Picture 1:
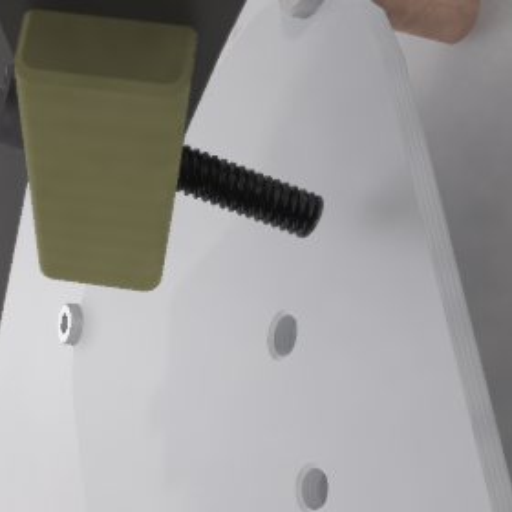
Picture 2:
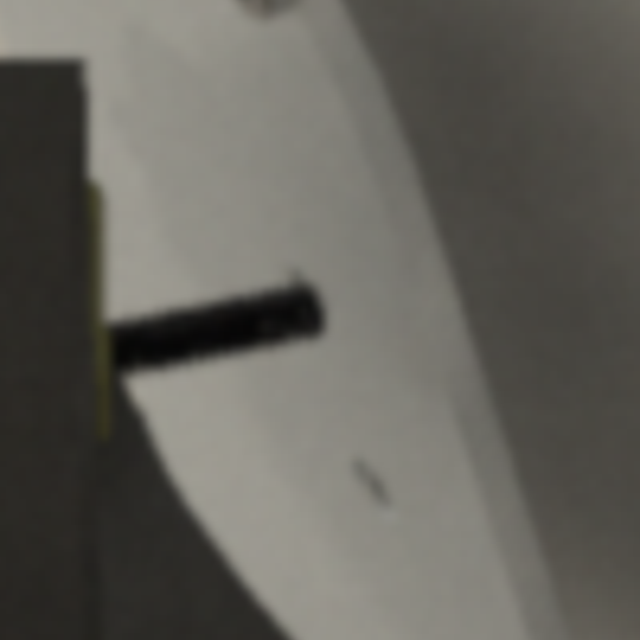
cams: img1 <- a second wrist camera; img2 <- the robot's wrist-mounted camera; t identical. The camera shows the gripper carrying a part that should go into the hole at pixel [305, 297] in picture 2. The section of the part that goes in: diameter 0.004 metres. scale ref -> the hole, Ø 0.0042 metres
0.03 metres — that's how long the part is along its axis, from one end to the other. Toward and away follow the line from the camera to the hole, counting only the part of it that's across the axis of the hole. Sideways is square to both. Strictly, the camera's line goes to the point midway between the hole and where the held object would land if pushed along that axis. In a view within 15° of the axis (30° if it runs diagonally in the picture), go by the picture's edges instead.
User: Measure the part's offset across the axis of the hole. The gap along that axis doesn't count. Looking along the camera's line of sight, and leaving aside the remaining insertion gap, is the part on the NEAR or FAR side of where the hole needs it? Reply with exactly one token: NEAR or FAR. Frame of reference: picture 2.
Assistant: NEAR

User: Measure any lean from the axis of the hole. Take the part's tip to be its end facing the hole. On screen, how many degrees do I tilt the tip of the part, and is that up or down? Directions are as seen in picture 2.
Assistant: 14°, up
